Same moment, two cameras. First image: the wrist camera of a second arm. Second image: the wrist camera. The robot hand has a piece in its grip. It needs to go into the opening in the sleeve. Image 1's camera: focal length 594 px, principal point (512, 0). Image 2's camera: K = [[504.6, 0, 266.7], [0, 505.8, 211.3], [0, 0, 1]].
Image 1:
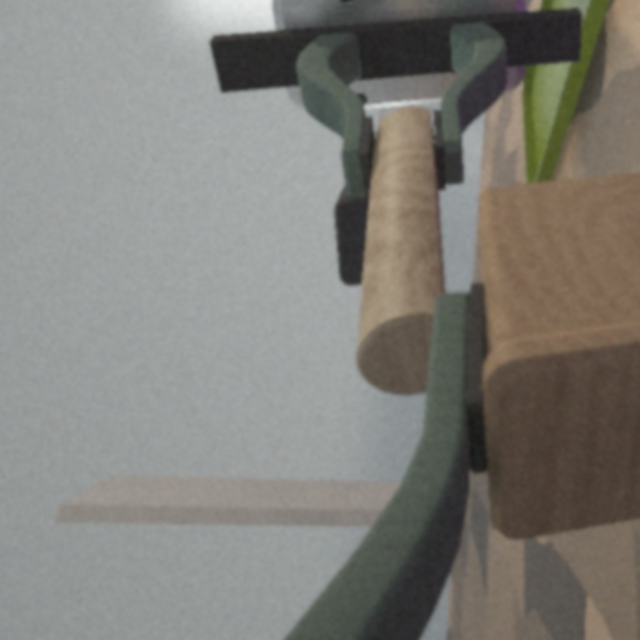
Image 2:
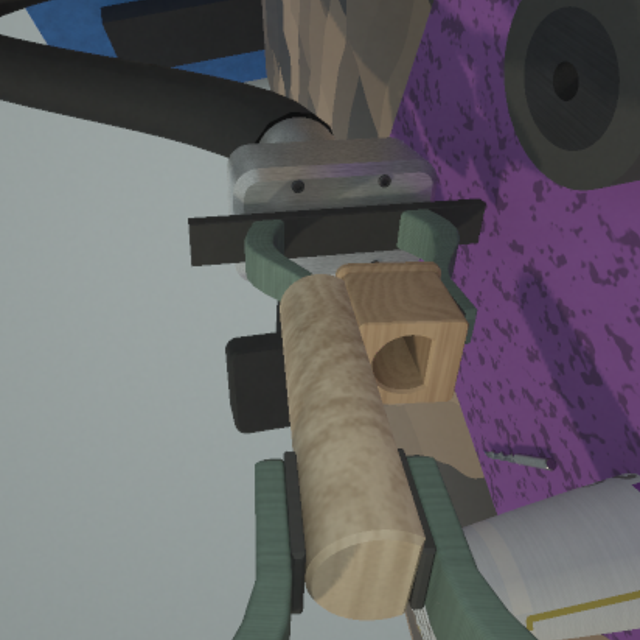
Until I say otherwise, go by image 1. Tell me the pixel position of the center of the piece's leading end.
(414, 359)

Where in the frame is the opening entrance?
(574, 251)

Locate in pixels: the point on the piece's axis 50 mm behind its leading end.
(413, 164)

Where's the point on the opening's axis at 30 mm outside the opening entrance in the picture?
(538, 129)

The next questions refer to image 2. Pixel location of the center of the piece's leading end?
(318, 305)

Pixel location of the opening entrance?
(408, 365)

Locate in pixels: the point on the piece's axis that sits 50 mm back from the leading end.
(359, 498)

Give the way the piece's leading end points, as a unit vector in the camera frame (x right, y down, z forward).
[-0.03, -0.41, 0.91]

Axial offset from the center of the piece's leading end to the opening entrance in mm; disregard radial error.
1.5 mm

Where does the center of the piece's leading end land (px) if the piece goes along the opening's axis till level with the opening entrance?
(317, 301)

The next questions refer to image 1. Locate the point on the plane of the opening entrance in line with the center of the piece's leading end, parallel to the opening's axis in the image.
(414, 368)

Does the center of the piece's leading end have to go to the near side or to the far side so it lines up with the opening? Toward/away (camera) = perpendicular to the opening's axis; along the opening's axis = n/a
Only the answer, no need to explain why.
Near side

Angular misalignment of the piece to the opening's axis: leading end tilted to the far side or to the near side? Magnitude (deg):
Near side, 2°

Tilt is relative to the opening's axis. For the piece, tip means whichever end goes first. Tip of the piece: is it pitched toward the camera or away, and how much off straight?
Toward, 2°

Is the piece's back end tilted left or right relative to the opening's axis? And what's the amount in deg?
Left, 1°

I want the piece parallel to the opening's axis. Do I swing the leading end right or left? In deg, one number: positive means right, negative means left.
-1

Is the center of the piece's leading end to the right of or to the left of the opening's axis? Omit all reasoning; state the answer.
Left

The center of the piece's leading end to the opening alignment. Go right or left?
Right
